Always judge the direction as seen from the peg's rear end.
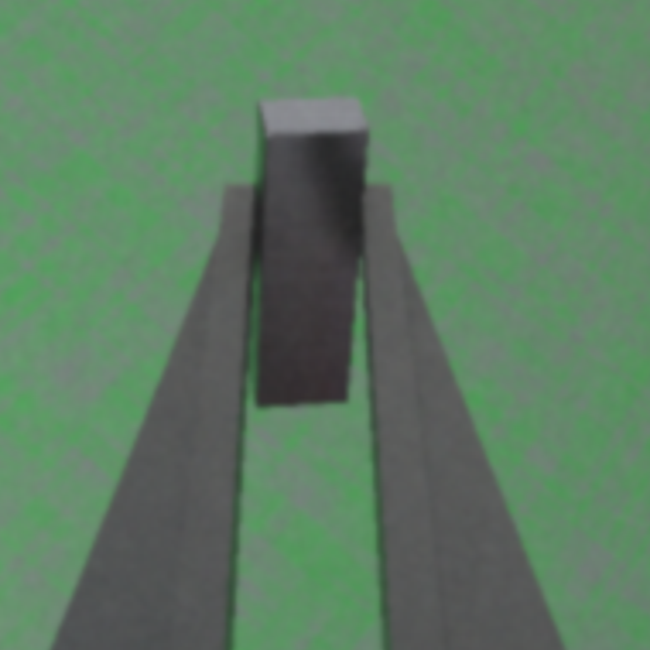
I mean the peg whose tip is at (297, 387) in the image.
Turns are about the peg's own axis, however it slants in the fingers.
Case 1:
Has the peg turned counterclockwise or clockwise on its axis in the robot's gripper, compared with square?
Counterclockwise
